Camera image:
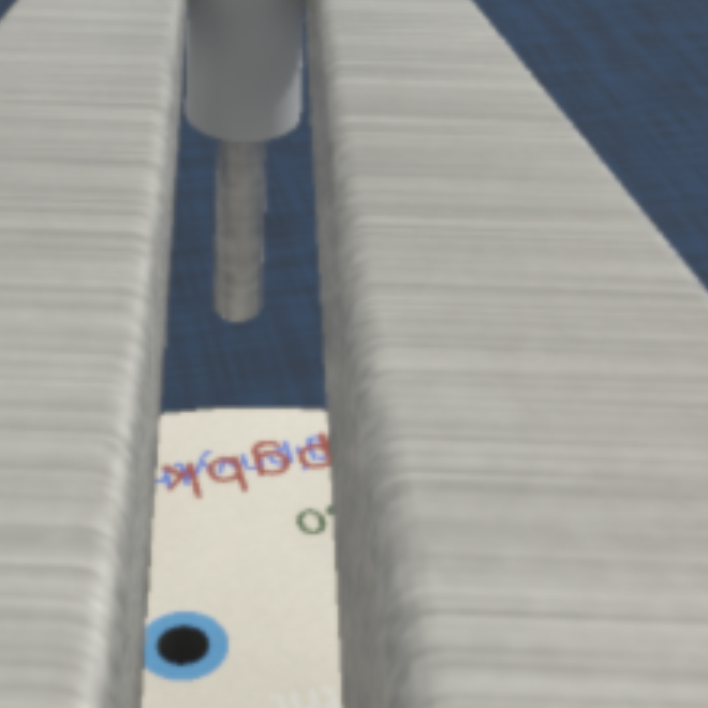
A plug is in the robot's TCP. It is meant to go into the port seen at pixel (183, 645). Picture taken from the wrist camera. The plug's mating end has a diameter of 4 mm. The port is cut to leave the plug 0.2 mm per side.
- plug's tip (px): [237, 312]
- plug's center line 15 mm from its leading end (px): [241, 146]
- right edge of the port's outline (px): [210, 644]
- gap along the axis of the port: 23 mm
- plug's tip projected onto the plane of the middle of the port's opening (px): [244, 553]
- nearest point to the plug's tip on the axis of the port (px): [172, 391]
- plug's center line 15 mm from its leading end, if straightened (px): [232, 146]

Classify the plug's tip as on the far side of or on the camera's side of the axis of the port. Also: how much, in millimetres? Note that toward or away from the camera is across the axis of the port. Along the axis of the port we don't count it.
10 mm to the far side

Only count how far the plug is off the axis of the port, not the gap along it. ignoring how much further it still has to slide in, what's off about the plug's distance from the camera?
it's too far

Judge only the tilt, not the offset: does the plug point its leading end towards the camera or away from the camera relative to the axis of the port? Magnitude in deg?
0 deg
